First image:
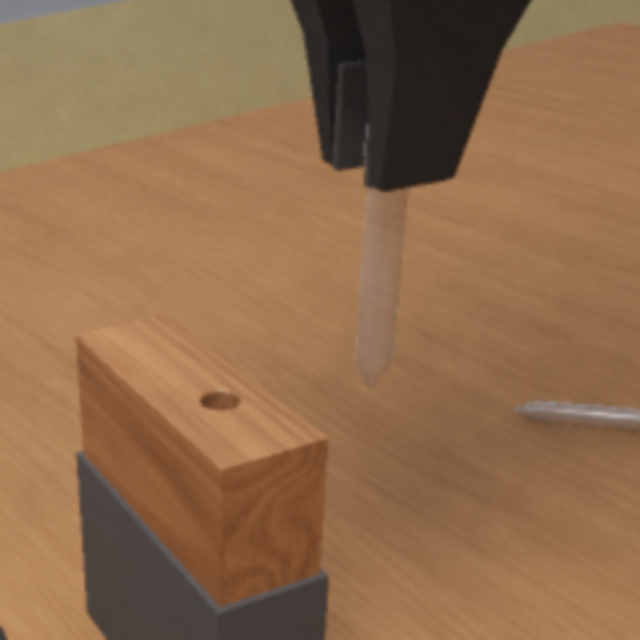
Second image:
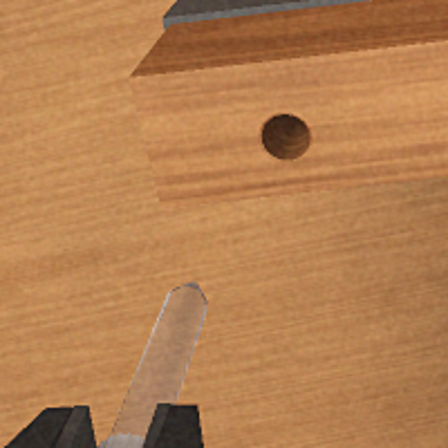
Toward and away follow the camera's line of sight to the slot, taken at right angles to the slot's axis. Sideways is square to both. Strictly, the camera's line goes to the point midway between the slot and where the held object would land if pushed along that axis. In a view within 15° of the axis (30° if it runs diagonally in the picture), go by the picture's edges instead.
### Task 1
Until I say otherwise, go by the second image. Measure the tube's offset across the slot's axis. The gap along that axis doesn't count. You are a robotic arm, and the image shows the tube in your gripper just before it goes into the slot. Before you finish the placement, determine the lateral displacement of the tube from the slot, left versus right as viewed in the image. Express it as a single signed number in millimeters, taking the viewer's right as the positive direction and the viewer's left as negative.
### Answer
-9 mm

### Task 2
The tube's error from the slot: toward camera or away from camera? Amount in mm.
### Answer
Away from camera, 35 mm.
